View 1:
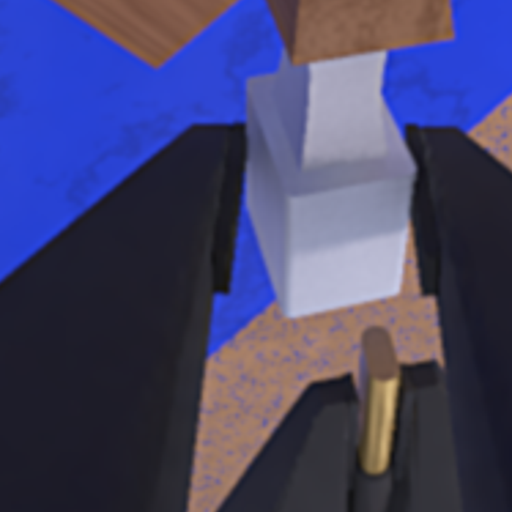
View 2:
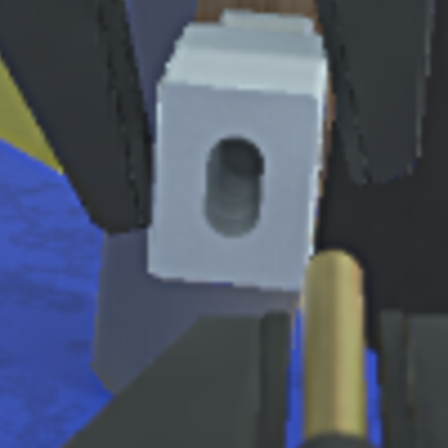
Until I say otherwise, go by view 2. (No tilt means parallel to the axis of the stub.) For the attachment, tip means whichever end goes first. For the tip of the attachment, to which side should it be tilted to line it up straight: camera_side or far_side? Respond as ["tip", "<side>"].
["tip", "far_side"]
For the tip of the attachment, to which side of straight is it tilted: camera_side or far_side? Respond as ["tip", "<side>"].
["tip", "camera_side"]
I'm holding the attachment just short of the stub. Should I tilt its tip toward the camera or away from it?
Away from the camera.
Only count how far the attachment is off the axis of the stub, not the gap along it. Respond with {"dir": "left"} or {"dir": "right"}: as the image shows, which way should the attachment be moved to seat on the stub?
{"dir": "right"}
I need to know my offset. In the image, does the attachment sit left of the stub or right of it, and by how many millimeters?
Left of it, 7.8 mm
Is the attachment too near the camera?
No
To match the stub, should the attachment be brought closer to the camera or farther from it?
Closer
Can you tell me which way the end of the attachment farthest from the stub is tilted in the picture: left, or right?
Right
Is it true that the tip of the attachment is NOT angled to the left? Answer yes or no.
no
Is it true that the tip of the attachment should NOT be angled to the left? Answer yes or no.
yes
